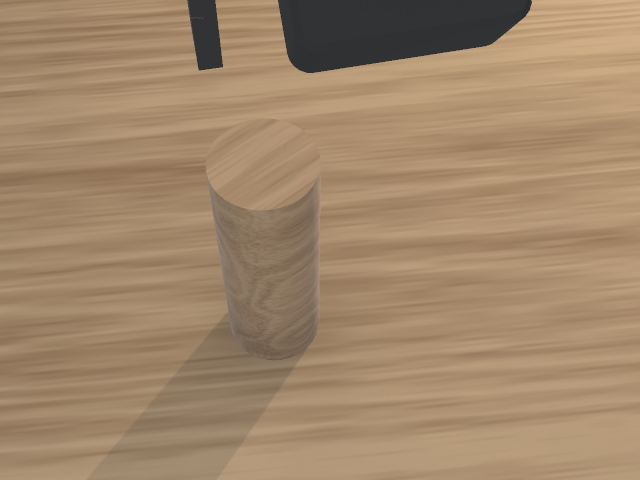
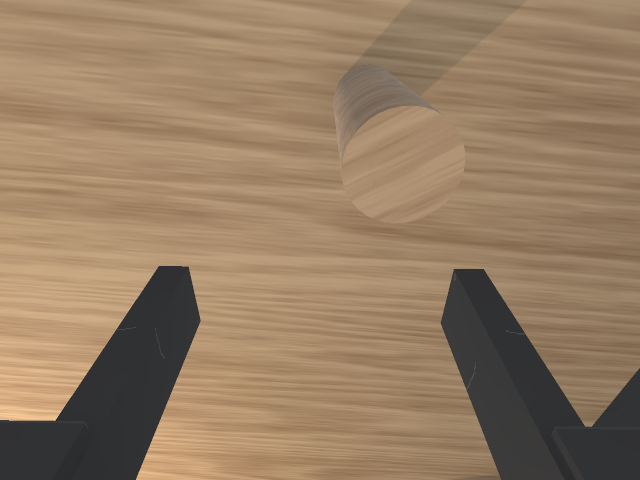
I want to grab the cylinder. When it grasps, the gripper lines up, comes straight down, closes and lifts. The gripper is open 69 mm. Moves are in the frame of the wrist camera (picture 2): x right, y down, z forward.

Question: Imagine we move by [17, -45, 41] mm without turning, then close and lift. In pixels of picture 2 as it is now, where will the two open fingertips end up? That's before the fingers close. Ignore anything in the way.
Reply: [276, 162] and [452, 163]

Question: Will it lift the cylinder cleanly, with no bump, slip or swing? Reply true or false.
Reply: true
